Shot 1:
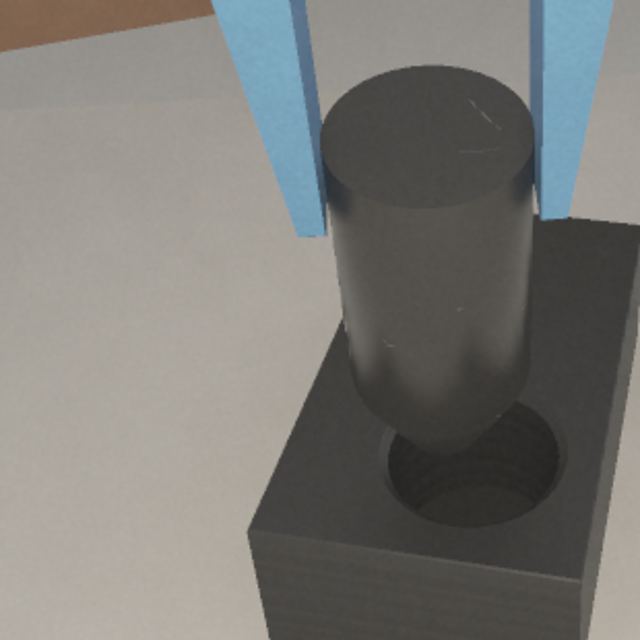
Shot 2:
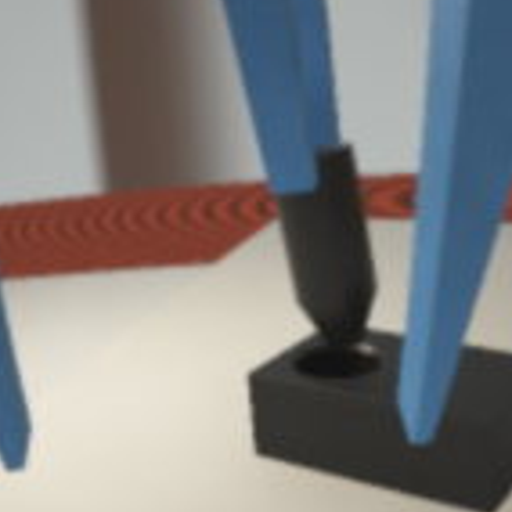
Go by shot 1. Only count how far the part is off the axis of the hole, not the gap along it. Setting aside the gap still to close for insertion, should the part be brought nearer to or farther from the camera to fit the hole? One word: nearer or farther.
nearer

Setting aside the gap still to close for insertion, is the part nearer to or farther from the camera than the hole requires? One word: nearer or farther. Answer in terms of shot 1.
farther

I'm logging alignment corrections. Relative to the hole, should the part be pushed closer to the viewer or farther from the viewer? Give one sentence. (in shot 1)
It should be pushed closer to the viewer.

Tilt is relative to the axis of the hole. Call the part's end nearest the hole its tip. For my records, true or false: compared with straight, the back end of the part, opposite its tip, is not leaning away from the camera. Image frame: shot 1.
True

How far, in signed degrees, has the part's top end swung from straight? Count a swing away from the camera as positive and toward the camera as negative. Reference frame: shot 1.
-7°

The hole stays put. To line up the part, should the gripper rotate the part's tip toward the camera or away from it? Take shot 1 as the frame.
Rotate the tip 7° toward the camera.

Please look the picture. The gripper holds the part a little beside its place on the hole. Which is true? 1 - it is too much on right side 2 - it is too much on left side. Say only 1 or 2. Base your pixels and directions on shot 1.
2
